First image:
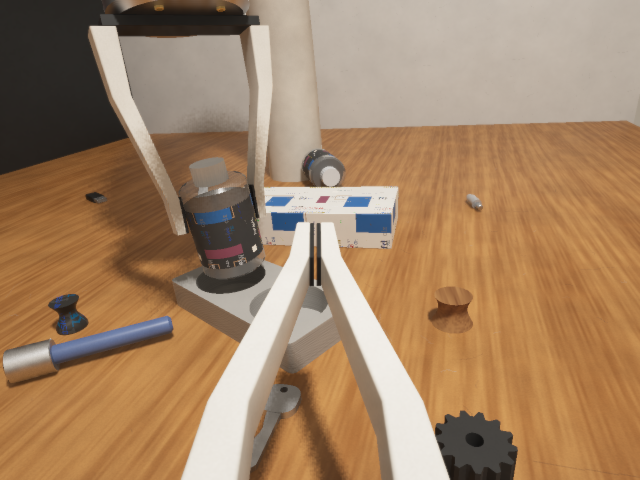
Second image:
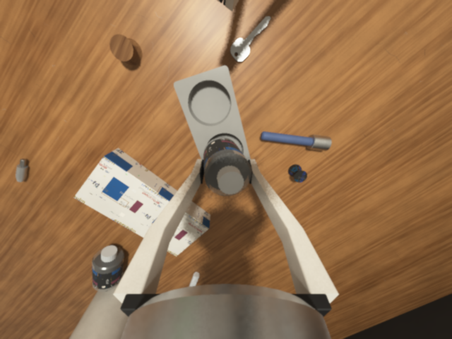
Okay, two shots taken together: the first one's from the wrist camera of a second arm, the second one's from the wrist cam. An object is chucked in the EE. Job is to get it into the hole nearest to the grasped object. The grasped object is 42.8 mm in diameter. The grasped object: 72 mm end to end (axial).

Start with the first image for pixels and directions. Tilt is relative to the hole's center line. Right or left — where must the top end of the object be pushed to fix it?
It must be pushed to the right.

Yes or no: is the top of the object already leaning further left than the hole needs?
yes

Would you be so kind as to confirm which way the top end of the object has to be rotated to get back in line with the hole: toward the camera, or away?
Away

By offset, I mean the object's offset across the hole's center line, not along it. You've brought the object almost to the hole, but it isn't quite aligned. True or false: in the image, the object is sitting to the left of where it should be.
False

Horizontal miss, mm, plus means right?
4 mm
